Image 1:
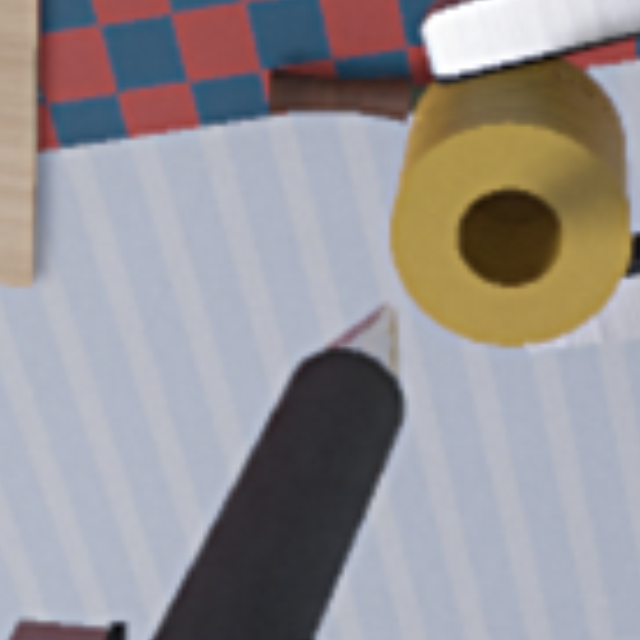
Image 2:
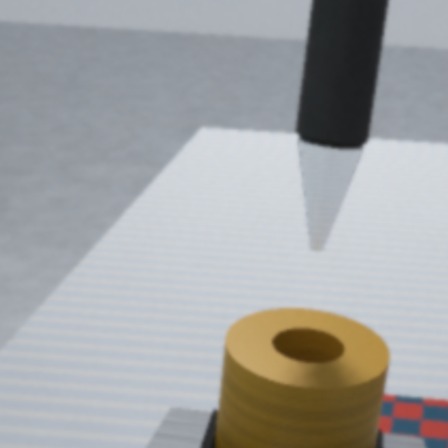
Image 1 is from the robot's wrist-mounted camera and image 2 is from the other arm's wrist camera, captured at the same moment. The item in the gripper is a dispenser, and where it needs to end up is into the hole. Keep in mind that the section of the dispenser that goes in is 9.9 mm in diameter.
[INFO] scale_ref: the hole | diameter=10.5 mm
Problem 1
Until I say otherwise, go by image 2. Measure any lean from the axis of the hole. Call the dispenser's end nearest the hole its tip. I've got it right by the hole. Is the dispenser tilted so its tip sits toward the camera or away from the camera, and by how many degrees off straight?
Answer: Tip toward the camera, 7.5°
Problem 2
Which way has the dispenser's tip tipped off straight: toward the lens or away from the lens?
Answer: Toward the lens, by 7.5°.
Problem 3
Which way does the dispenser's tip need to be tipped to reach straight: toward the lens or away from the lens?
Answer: Away from the lens, by 7.5°.
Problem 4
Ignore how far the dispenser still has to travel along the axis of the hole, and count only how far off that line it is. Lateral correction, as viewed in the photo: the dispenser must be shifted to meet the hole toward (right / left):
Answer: Right
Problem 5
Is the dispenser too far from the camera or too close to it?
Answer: Too far from the camera, by 12 mm.
